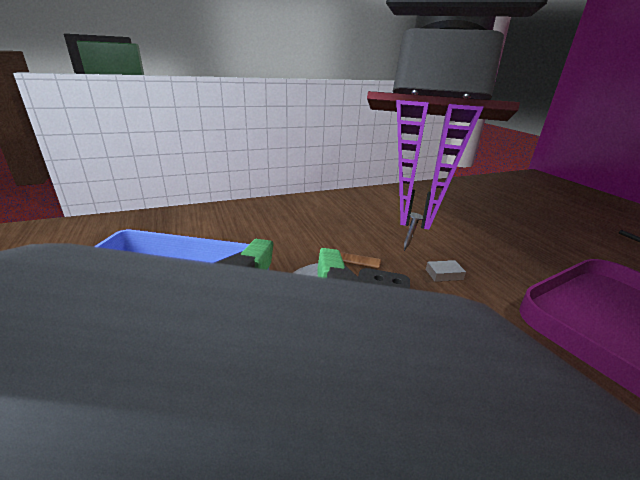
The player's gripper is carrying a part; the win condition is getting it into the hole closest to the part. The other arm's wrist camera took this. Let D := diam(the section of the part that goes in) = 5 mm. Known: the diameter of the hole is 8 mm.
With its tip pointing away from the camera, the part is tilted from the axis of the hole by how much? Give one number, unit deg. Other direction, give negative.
-4
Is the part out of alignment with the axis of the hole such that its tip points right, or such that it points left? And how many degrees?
8° left
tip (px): [404, 250]
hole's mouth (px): [397, 280]
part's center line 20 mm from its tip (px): [412, 228]
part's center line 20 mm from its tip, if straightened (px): [408, 228]
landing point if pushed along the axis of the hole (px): [398, 281]
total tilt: 9°
